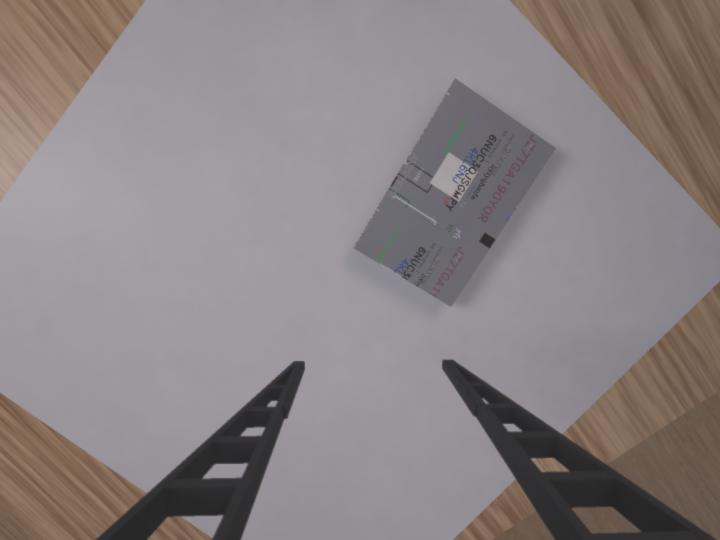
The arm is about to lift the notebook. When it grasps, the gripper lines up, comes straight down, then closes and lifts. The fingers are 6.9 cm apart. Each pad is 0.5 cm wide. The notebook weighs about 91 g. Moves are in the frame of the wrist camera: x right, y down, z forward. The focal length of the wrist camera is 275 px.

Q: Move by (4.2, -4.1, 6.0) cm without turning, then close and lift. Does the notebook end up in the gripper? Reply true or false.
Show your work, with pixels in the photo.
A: Open fingertips: (380, 279) and (475, 279)
Their height above the table: 0.6 cm
Way in: clear.
The fingers overlap it by 0.5 cm from their tips.
They meet a corner or a slope.
That's too steep for friction to hold.
Answer: false

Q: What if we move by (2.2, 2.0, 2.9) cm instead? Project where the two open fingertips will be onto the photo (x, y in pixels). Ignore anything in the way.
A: (350, 381) and (463, 380)

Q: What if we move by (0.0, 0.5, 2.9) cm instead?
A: (314, 357) and (427, 356)
